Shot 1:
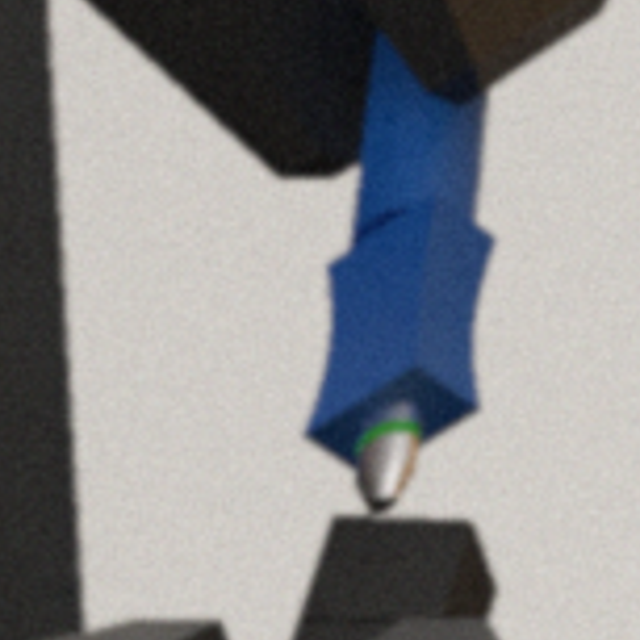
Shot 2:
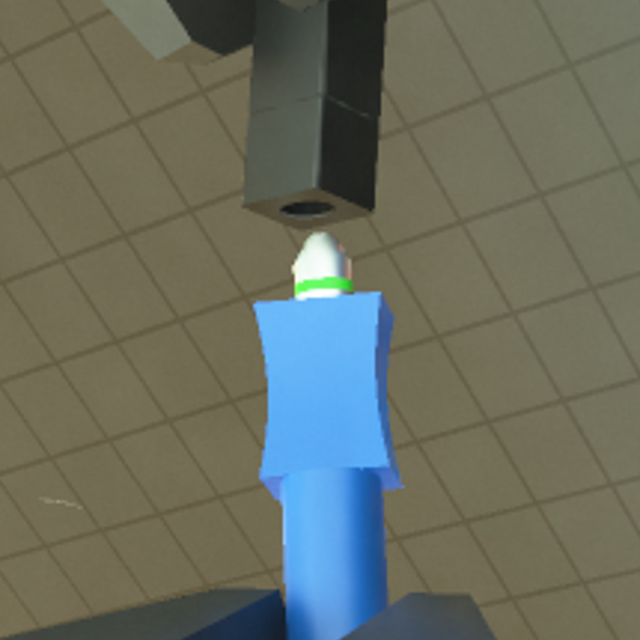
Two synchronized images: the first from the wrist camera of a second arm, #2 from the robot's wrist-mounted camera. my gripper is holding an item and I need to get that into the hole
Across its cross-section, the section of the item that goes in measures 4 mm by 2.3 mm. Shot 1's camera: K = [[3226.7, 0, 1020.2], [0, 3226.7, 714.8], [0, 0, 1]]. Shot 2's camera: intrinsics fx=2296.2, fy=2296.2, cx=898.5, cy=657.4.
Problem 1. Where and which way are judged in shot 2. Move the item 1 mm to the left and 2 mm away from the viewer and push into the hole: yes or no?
No. Tilt the item's rear end 6 degrees to the left and 7 degrees away from the viewer, pivoting on its tip. Turn it 33 degrees anticlockwise, as seen from its rear end. Then make that move, and push it straight in.
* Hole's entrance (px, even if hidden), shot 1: (415, 554)
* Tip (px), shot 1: (381, 505)
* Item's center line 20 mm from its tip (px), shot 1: (414, 228)
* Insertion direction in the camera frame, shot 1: [-0.13, 0.79, -0.59]
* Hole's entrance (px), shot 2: (307, 209)
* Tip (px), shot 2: (321, 236)
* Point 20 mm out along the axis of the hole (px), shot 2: (288, 486)
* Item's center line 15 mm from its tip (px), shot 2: (330, 438)
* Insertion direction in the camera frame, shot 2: [0.02, -0.99, 0.16]
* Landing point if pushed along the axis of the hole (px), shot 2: (323, 201)
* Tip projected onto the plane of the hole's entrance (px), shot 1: (369, 543)

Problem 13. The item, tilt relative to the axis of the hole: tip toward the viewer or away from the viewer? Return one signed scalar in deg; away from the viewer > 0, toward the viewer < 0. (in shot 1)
-3
